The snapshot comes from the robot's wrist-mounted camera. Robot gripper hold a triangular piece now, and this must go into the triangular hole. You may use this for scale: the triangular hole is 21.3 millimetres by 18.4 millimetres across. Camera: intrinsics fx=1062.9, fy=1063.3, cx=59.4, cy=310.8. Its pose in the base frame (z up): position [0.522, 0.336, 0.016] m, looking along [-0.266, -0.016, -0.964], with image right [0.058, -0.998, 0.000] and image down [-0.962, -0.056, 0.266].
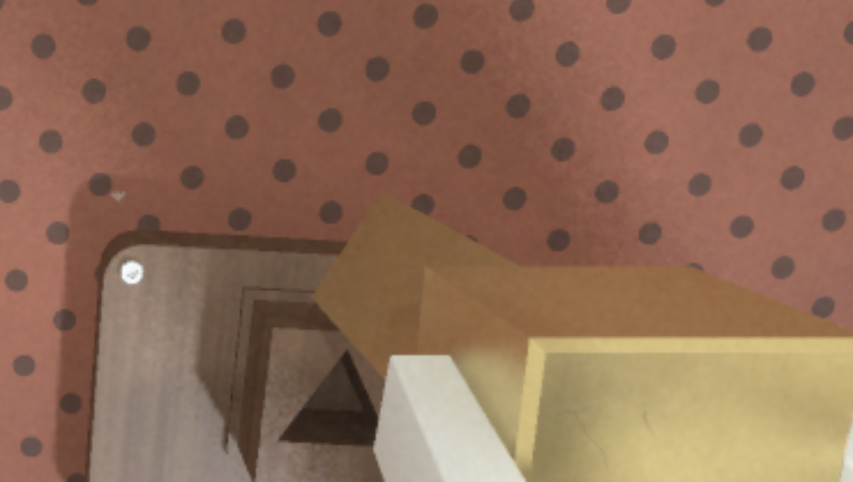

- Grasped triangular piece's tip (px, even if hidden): (374, 261)
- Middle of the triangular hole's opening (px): (338, 413)
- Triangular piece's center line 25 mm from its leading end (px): (423, 299)
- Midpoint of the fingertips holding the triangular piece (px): (579, 405)
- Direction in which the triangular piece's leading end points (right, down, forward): [0.00, -0.27, 0.96]

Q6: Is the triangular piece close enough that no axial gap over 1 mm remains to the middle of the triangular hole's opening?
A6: No
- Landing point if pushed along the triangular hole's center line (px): (363, 253)
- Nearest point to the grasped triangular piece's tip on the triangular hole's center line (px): (347, 426)

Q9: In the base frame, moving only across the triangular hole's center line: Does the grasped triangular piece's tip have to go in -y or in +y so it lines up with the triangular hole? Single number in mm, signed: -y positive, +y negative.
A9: -0.5

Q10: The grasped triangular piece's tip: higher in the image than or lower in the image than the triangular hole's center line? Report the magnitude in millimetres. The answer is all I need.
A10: Higher, 29.6 mm

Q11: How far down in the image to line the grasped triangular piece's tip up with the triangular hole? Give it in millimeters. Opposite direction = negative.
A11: 29.6

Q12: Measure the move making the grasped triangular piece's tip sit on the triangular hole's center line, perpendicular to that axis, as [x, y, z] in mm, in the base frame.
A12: [-29.7, 0.5, 0.0]

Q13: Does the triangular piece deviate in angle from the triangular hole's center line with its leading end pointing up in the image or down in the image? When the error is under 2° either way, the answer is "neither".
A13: neither

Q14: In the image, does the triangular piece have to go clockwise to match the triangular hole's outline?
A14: Yes.

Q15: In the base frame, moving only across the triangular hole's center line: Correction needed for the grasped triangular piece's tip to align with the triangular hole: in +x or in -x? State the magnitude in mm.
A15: -x, 29.7 mm

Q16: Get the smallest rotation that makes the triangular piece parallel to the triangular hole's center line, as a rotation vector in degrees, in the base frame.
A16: [0, 0, 0]
